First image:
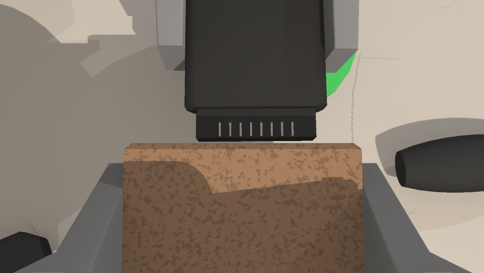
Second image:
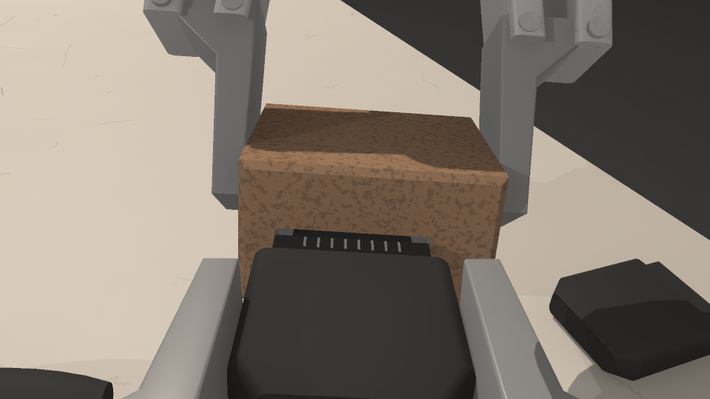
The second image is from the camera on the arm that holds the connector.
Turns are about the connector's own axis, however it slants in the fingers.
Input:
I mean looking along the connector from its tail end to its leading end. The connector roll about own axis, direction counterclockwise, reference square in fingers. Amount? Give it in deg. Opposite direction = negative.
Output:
-3.8
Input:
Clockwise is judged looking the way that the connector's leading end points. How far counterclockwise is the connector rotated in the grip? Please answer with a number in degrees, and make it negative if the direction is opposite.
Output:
-3.8
